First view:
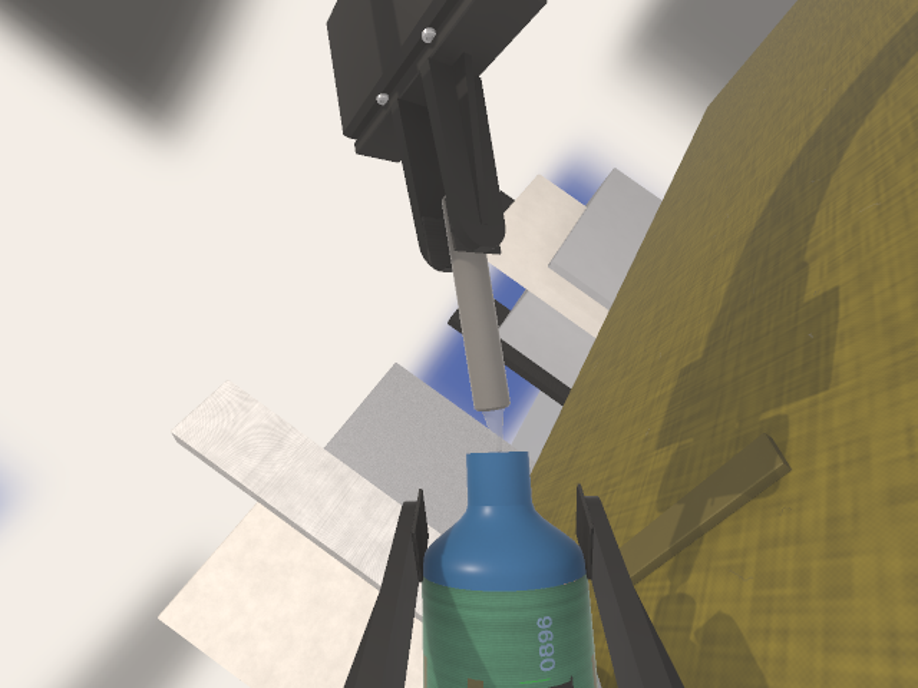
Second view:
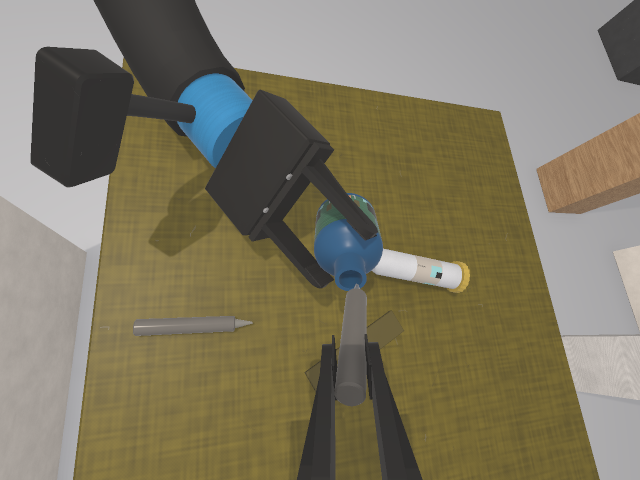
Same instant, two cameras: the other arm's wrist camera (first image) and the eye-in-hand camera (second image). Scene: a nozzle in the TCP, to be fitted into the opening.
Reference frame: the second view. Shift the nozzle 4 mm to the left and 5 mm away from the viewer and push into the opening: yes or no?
No. That move goes the wrong way. Swing the nozzle's tail end 5° to the right and 13° away from the viewer, pivoting on its leading end. Shift the nozzle 4 mm to the left and 5 mm toward the viewer. Then push it straight in.
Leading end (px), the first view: (499,451)
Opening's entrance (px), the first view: (497,452)
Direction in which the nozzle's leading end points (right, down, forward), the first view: [0.15, 0.99, -0.04]
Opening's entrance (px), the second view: (350,279)
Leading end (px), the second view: (357,284)
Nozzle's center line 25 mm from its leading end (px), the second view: (355,304)
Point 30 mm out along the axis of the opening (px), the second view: (353,312)
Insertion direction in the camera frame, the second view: [0.03, -0.55, 0.83]
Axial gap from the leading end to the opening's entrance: 0 mm
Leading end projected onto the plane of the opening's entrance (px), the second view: (357,284)
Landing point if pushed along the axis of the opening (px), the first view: (499,452)
